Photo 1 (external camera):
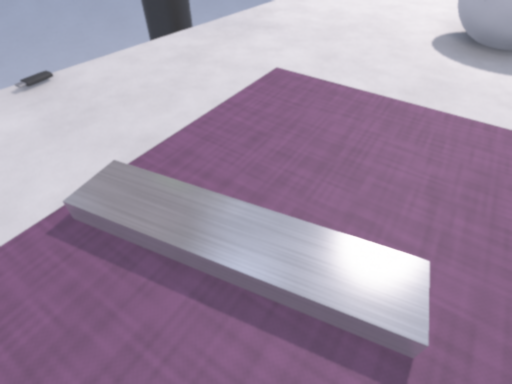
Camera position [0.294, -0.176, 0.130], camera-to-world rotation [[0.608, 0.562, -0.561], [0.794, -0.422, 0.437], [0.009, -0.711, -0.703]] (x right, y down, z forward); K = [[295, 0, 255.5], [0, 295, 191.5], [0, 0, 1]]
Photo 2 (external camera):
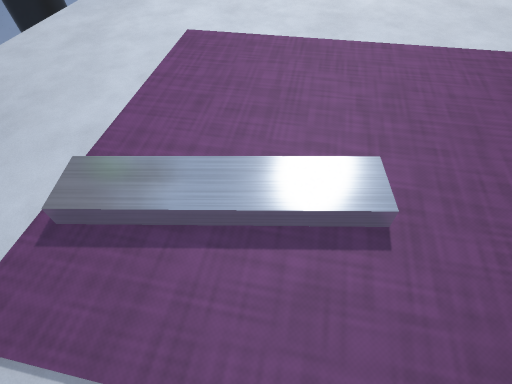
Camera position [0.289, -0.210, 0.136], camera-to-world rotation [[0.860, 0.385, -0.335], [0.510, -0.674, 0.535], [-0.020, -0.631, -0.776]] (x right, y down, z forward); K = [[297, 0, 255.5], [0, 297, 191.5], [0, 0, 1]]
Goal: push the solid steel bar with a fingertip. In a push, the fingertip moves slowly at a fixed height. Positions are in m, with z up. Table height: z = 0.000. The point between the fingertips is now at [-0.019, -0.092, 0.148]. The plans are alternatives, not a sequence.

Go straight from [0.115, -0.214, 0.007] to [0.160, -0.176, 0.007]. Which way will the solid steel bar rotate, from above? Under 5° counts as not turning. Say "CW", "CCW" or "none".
none

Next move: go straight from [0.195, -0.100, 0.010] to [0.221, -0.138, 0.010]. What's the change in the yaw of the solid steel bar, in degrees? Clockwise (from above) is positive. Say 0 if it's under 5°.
0

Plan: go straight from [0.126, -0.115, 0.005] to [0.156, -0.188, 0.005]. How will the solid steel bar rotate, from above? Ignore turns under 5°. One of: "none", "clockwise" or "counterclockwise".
counterclockwise

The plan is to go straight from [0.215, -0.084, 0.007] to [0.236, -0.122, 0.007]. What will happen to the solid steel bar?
It slides, and turns clockwise by about 15° (seen from above).

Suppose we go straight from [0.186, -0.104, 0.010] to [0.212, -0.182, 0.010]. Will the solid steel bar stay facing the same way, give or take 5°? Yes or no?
No
